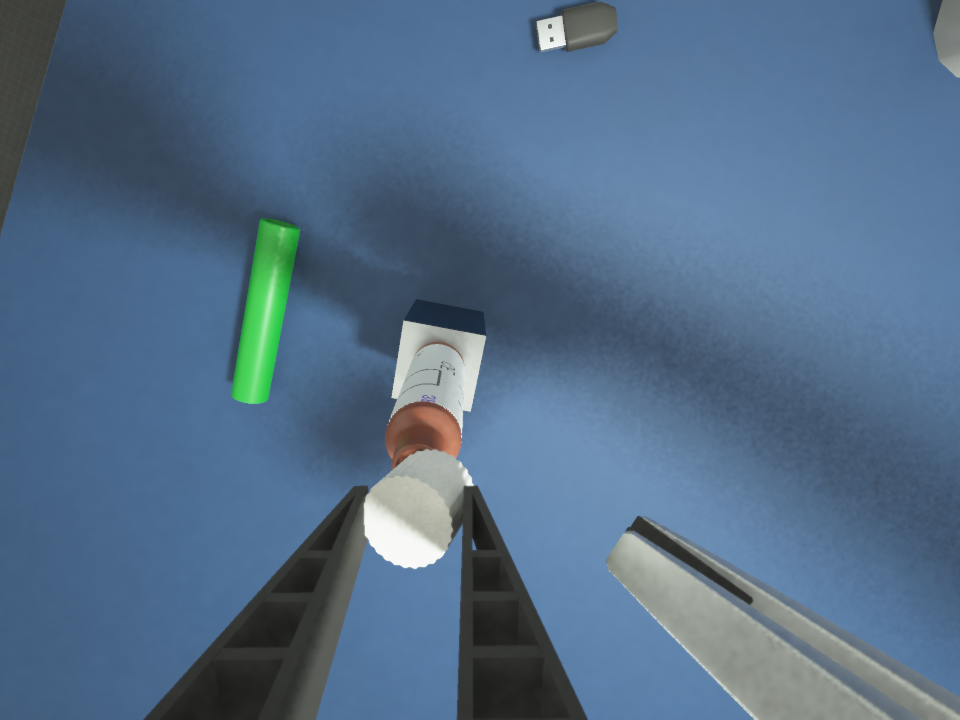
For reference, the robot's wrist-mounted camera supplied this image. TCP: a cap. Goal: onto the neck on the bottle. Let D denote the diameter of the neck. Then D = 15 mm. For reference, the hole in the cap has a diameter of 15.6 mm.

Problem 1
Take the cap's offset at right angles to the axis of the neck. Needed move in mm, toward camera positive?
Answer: -2.9 mm
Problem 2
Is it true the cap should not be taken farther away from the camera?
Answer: No
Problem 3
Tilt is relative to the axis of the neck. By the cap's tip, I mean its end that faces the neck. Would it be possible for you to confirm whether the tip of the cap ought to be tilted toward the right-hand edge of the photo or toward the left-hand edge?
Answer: It ought to be tilted toward the left-hand edge.
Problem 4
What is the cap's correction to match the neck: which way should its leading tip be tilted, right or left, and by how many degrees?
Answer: Left, 16 degrees
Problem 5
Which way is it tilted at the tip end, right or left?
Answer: right
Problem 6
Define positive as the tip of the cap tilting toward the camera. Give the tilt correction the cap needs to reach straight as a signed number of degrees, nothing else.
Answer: 6
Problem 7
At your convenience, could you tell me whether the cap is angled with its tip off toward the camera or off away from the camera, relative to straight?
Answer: Away
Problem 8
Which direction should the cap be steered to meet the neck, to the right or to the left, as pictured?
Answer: It should be steered to the left.
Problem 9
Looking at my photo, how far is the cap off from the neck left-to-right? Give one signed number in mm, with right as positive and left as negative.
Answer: +5.3 mm
